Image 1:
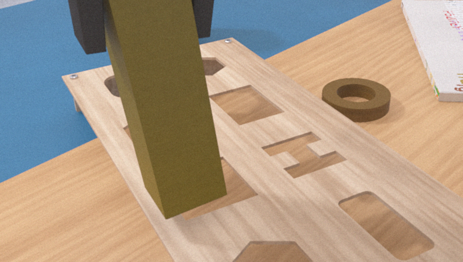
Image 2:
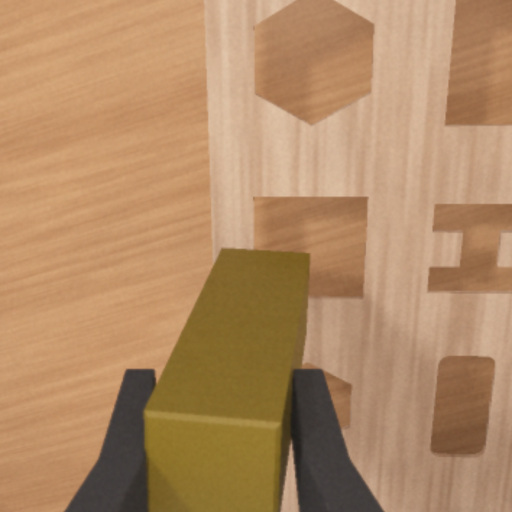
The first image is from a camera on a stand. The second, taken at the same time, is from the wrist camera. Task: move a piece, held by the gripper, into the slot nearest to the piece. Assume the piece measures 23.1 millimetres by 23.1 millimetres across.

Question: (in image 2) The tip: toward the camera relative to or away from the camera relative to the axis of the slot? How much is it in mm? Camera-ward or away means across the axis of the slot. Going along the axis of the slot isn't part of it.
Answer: Away, 8.6 mm

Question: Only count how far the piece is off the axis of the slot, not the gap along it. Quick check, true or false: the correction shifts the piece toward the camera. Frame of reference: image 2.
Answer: True

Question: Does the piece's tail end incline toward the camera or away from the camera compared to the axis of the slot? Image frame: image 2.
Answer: Toward

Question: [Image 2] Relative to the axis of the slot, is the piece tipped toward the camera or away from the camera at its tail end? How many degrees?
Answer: Toward, 5 degrees

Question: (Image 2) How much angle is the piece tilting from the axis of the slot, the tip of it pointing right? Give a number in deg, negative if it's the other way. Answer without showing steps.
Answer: 5

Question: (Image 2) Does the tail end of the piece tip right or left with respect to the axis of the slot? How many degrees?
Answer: Left, 5 degrees

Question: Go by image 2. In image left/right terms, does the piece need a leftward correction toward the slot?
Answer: No

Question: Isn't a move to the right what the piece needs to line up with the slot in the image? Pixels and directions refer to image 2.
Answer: Yes
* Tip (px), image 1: (185, 192)
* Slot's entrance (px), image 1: (205, 186)
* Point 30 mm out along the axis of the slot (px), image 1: (201, 118)
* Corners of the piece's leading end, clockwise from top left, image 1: (148, 189), (200, 169), (224, 196), (167, 219)
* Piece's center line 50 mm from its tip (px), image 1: (155, 64)
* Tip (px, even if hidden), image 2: (264, 290)
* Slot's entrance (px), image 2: (309, 249)
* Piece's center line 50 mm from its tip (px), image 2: (239, 378)
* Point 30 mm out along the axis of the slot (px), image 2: (313, 301)
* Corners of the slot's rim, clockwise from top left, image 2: (253, 196), (368, 196), (363, 299), (254, 298)
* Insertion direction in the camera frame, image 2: [0.07, -0.42, 0.90]
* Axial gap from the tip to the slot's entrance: 7.2 mm
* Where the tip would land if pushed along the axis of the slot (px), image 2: (265, 278)
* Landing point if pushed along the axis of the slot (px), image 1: (186, 208)

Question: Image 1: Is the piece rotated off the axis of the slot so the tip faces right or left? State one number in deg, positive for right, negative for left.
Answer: 6
